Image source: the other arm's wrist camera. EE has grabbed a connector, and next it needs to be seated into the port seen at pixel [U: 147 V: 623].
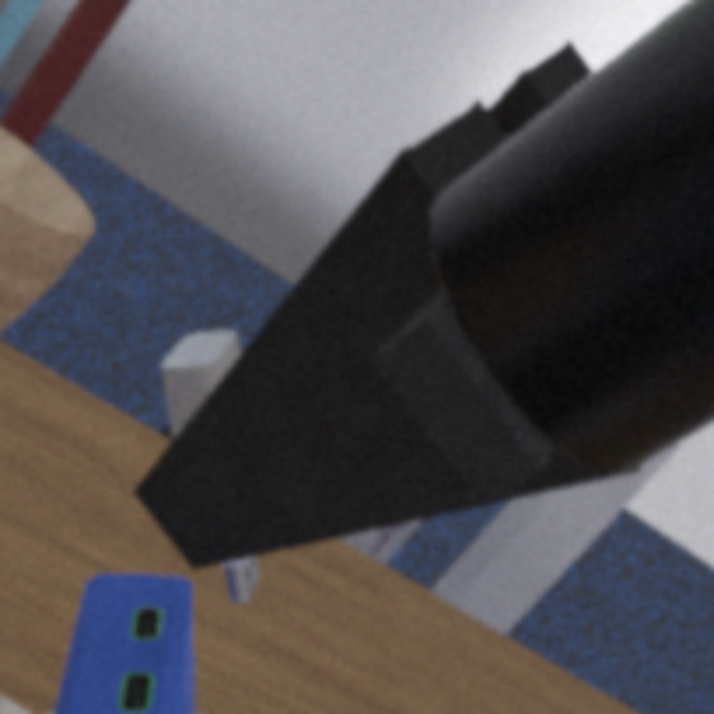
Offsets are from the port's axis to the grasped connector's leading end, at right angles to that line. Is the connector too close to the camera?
No.

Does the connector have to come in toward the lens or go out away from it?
in

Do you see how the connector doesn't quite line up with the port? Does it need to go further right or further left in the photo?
It needs to go further left.

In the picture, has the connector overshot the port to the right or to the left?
It has overshot to the right.

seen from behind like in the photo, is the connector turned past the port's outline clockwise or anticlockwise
clockwise

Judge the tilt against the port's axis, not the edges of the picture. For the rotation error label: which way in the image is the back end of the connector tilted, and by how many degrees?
Left, 10°

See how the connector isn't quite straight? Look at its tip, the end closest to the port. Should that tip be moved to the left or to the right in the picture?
Left
